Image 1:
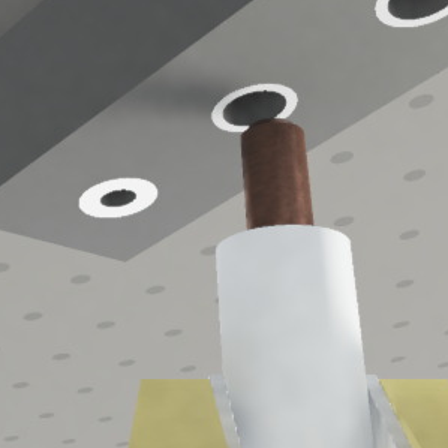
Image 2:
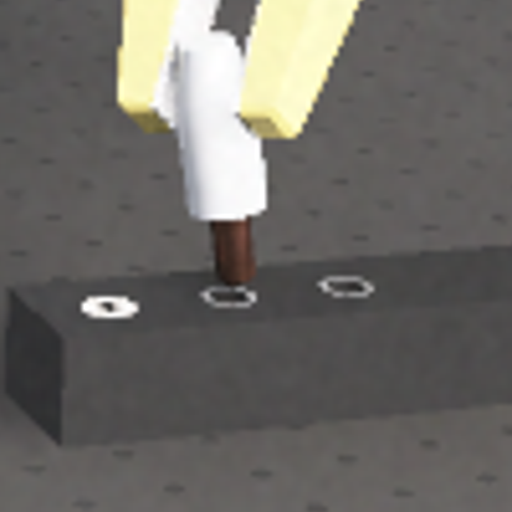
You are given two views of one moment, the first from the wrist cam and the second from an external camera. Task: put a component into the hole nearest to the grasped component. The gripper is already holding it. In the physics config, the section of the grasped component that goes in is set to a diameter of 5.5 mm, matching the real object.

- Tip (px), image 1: [271, 127]
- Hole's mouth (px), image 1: [254, 108]
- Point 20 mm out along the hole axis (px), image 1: [311, 321]
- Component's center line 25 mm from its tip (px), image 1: [297, 423]
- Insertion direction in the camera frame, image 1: [-0.14, -0.83, 0.55]
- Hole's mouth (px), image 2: [229, 296]
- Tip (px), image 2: [237, 281]
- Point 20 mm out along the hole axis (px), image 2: [237, 158]
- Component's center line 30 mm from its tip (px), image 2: [211, 74]
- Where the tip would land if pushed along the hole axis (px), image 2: [236, 297]
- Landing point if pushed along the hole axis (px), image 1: [265, 104]

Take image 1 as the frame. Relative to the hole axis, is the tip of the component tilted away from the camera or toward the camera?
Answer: Toward

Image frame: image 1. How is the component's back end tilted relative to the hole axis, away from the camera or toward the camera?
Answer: Away

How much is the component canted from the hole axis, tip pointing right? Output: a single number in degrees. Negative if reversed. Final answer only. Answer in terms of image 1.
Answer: +9

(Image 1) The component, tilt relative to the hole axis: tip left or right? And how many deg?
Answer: Right, 9°

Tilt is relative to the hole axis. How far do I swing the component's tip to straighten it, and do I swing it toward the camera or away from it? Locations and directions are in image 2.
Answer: 2°, toward the camera

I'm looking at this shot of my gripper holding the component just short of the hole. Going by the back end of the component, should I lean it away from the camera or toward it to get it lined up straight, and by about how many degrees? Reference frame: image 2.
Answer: Away from the camera, 2°
